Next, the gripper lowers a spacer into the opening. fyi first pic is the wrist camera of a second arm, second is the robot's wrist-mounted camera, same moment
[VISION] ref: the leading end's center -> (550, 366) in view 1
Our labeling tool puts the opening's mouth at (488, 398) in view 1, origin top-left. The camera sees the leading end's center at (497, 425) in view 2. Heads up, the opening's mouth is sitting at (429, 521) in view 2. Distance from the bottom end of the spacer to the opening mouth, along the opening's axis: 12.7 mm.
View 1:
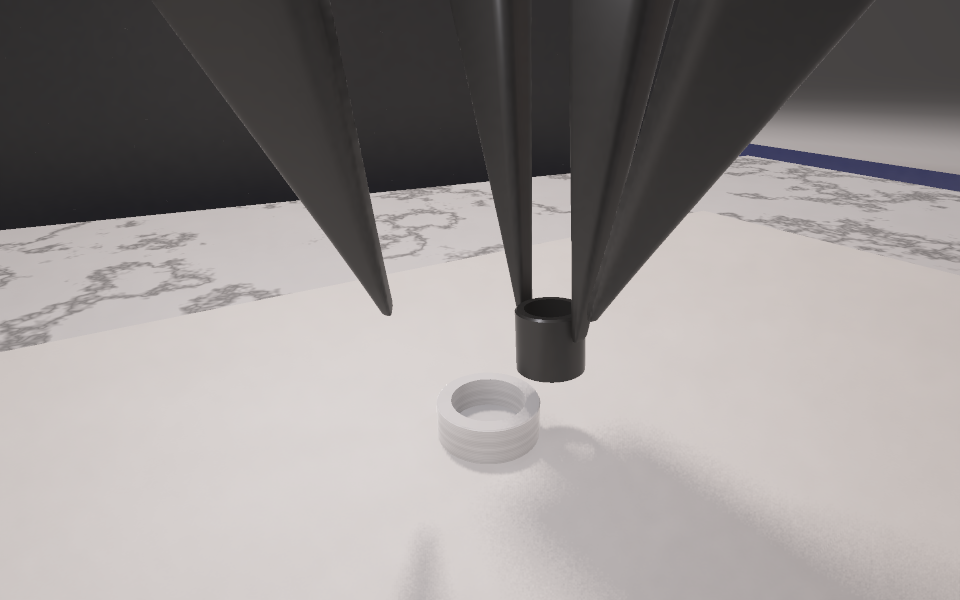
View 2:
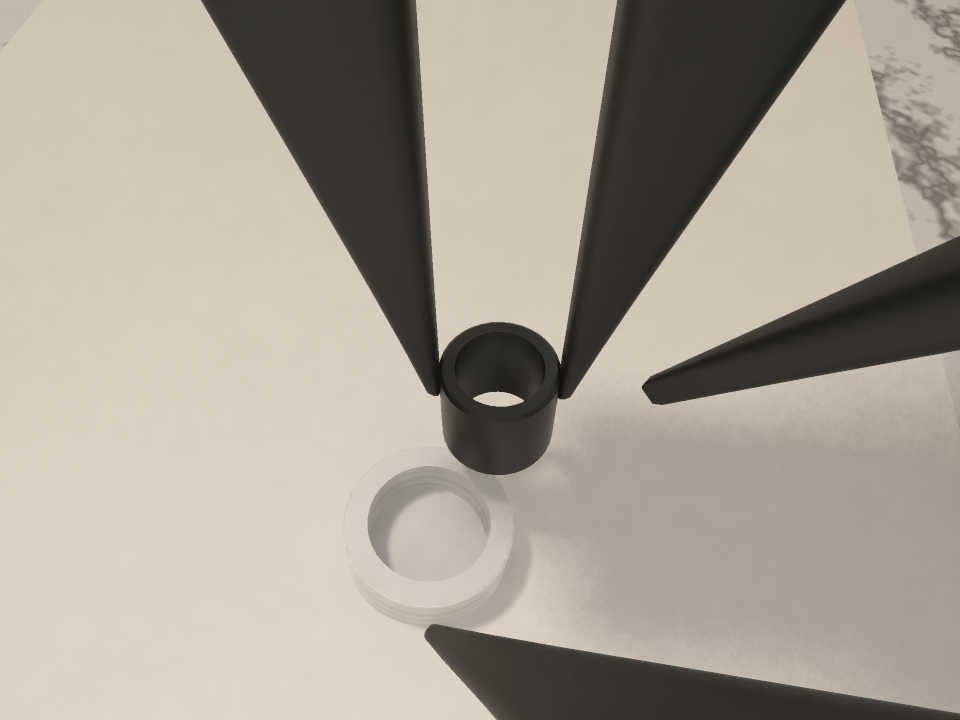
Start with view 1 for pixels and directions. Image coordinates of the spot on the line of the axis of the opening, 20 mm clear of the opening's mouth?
(488, 347)
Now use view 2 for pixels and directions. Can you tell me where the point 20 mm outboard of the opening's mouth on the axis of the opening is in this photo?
(433, 479)
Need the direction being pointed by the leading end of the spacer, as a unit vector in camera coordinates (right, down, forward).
[-0.01, 0.57, 0.82]
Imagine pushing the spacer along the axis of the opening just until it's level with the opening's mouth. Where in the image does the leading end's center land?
(491, 454)
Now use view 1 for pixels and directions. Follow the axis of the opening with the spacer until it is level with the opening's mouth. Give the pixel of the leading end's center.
(548, 398)
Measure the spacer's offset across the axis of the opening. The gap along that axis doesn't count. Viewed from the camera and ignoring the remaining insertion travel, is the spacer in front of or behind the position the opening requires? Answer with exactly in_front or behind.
behind
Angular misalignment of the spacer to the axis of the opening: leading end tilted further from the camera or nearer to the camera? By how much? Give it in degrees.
nearer, 4.0 deg
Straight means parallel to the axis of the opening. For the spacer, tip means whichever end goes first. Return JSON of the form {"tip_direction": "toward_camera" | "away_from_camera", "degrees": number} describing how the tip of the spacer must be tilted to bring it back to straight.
{"tip_direction": "away_from_camera", "degrees": 4.0}
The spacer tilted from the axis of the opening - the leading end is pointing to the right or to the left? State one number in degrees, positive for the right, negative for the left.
2.8
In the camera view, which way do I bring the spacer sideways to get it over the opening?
To the left
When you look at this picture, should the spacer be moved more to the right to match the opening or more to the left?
left
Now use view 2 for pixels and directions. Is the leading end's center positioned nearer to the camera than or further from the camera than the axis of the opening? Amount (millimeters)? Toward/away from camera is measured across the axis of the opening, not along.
further, 18 mm
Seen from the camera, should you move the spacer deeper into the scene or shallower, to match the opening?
Shallower
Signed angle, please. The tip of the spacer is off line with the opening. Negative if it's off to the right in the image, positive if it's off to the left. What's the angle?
-4.8°
